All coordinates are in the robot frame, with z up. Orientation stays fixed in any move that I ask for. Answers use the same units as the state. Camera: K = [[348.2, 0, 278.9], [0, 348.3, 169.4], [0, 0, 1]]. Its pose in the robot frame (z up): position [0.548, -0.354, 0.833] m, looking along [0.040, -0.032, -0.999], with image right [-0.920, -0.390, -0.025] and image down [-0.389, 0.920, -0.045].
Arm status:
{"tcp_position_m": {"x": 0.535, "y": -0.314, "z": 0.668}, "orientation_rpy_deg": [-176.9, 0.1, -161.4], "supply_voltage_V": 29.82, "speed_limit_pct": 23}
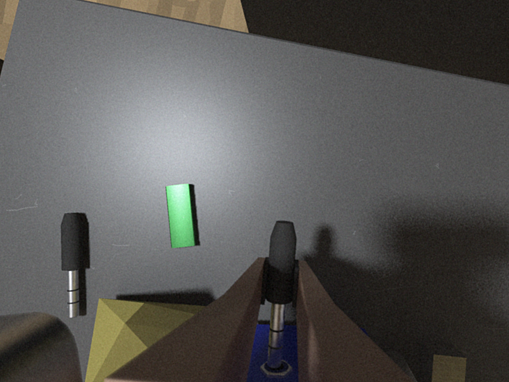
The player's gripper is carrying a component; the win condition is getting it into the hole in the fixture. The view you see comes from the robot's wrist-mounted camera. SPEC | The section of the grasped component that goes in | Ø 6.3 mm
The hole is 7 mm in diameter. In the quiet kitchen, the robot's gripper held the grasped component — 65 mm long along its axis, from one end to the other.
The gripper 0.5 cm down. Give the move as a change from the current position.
{"x": 0.000, "y": 0.000, "z": -0.005}
